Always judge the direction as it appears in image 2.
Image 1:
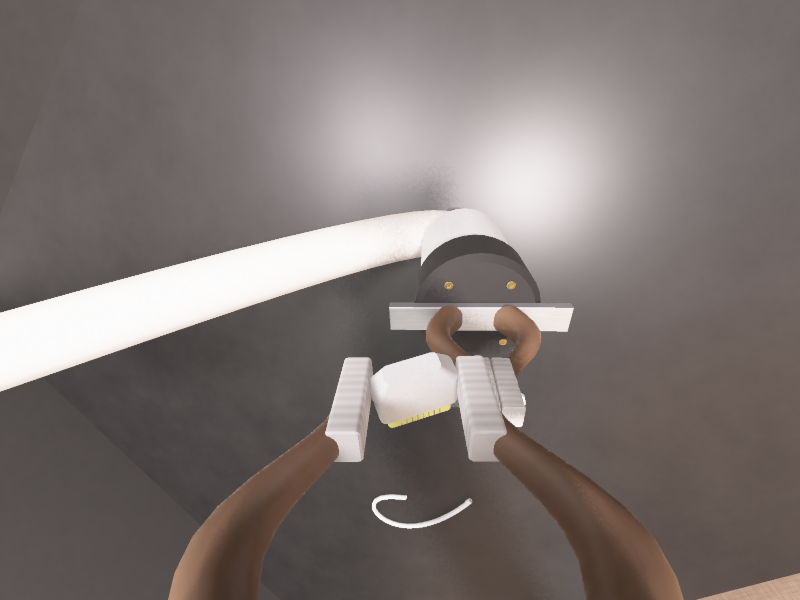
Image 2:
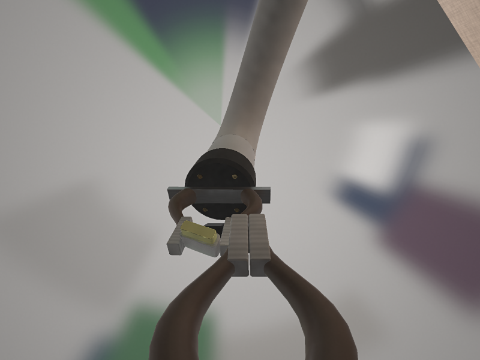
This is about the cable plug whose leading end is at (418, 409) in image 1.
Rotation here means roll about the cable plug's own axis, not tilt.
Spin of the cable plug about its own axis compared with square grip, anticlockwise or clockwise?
Clockwise
